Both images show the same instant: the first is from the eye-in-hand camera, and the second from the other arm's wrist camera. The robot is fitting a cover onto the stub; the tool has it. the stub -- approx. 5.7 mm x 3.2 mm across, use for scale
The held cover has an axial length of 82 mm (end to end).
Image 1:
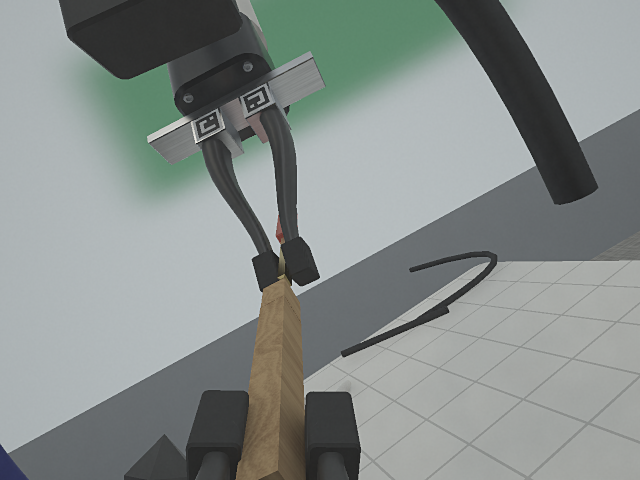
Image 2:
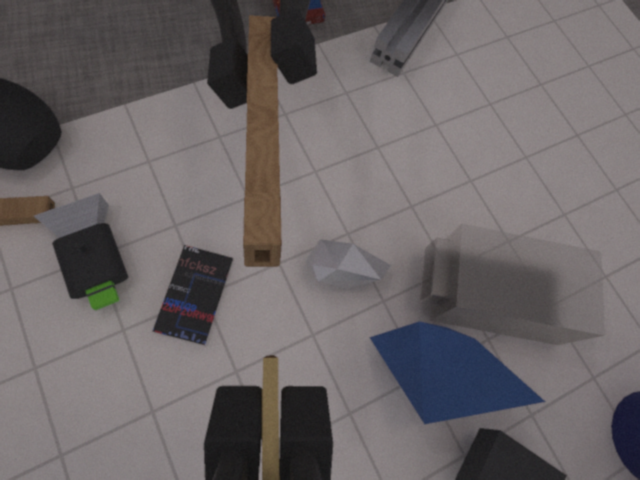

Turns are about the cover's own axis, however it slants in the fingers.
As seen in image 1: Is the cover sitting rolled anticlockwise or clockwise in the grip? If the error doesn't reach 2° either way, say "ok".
Anticlockwise

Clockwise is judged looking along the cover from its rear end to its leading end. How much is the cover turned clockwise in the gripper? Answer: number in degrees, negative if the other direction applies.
-31

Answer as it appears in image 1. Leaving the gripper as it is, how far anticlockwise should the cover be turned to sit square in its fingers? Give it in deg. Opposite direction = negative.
-31

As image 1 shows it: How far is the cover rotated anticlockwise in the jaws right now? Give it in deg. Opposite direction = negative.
+31
